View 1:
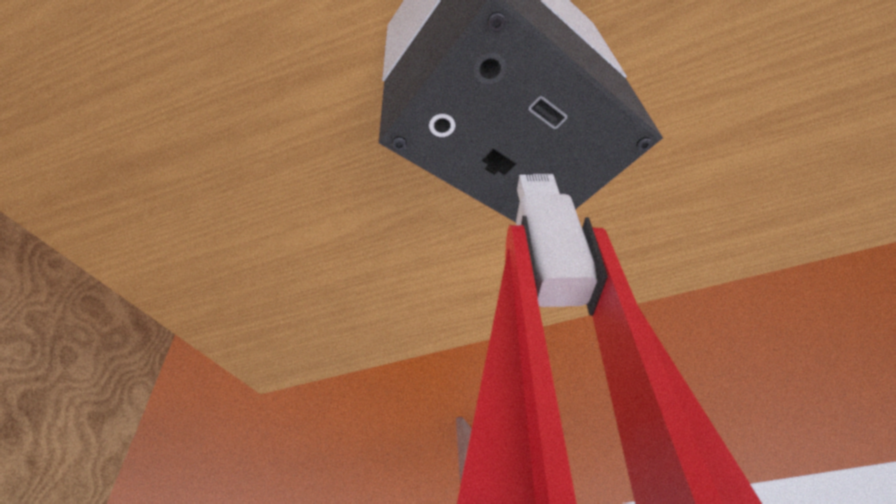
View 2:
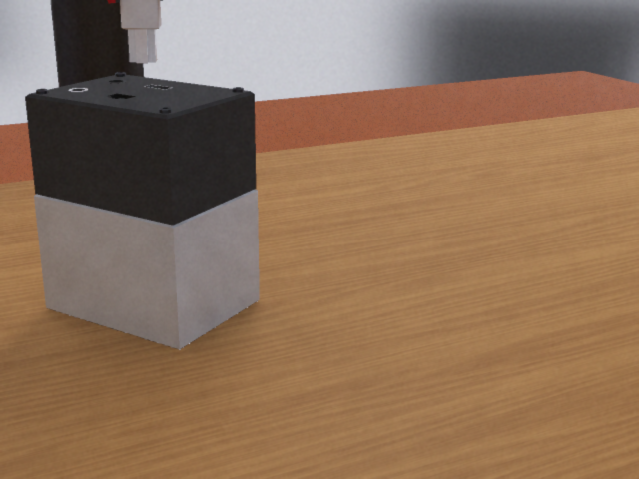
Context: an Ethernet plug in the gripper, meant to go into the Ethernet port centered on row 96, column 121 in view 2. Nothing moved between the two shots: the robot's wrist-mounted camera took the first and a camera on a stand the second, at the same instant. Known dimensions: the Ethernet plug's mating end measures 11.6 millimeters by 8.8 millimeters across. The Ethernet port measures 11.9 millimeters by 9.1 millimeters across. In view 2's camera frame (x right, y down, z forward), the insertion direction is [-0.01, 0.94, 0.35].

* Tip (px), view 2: [143, 61]
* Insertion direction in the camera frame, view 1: [-0.05, -0.73, 0.69]
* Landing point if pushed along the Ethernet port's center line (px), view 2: [145, 94]
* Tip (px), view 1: [534, 181]
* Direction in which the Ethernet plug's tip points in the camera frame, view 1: [-0.06, -0.72, 0.69]
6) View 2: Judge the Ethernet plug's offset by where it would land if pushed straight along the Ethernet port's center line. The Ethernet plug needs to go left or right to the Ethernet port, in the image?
Left
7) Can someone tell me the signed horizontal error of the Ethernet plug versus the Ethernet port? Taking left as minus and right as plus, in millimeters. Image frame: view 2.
+11 mm
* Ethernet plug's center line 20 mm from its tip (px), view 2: [141, 15]
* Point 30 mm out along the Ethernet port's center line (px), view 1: [509, 216]
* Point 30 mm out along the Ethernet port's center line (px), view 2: [116, 28]
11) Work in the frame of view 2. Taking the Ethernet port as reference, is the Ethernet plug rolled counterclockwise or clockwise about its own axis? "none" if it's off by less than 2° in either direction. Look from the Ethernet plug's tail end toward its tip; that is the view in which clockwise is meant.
Counterclockwise
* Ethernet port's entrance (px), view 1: [499, 162]
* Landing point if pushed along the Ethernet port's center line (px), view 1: [527, 156]
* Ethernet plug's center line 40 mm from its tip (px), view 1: [558, 266]
